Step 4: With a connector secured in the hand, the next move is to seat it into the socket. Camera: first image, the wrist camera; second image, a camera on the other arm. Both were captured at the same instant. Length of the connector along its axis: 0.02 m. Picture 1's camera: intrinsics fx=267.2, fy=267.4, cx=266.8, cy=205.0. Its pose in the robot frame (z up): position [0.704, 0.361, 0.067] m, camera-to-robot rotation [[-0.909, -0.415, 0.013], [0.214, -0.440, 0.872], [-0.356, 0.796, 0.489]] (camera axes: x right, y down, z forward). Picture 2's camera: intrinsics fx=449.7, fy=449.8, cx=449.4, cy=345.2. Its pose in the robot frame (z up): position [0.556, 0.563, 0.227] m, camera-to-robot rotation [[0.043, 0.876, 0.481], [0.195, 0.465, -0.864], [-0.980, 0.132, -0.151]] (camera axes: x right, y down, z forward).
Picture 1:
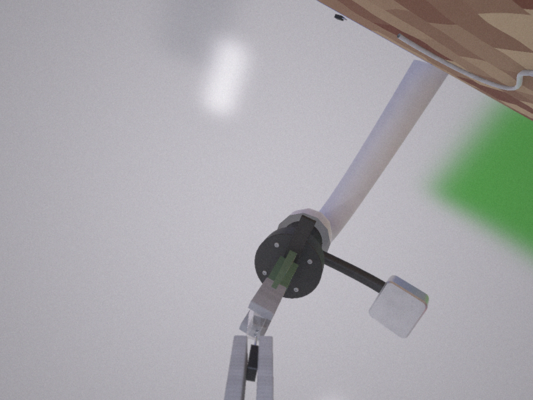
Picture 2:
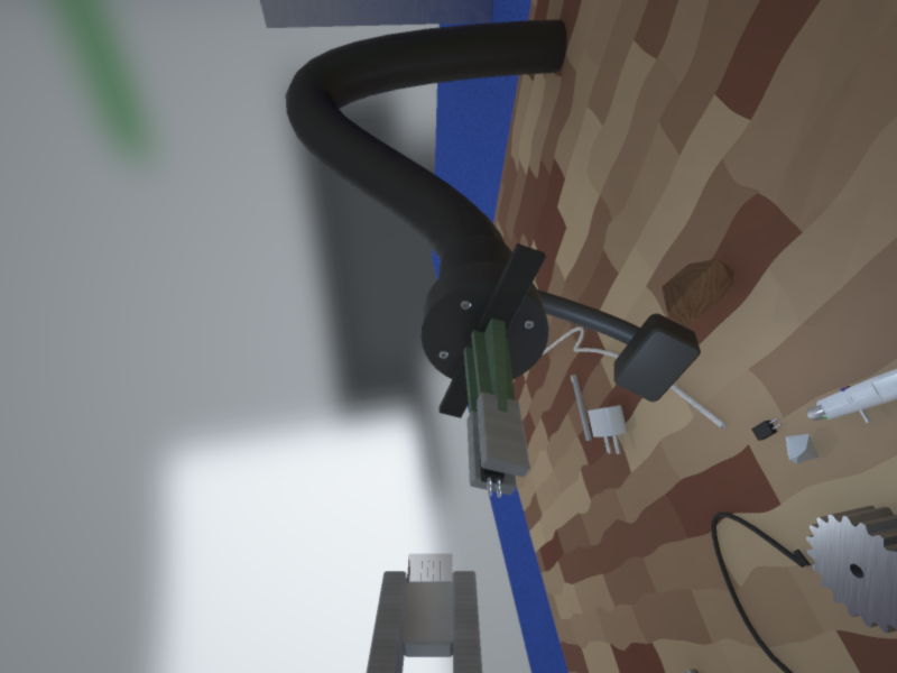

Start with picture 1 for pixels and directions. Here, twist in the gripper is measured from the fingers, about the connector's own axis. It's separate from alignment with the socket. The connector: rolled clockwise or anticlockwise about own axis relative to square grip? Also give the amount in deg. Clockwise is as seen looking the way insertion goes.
Unclear from this view: somewhere between 25.0 degrees clockwise and 5.0 degrees anticlockwise. I'd look again from closer, or from another side.
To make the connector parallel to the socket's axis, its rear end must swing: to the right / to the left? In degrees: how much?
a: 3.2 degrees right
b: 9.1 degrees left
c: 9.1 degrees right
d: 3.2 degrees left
a
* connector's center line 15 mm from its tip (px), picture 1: [252, 364]
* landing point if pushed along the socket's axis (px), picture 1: [258, 304]
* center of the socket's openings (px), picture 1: [256, 333]
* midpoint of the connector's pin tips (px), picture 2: [494, 495]
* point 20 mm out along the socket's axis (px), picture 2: [433, 502]
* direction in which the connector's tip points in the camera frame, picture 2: [0.00, 0.55, -0.83]
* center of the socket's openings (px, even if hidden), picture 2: [431, 560]
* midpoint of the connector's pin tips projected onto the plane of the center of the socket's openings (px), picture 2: [501, 571]
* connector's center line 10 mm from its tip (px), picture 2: [492, 473]
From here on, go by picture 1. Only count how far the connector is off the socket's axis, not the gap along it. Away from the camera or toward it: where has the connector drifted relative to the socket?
Toward it
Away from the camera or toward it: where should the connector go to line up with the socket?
Away from it
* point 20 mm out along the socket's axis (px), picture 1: [254, 360]
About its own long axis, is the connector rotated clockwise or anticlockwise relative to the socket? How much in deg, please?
Hard to tell from this view: somewhere between 13.0 degrees clockwise and 17.0 degrees anticlockwise. I'd look again from closer, or from another side.
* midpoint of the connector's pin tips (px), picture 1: [255, 339]
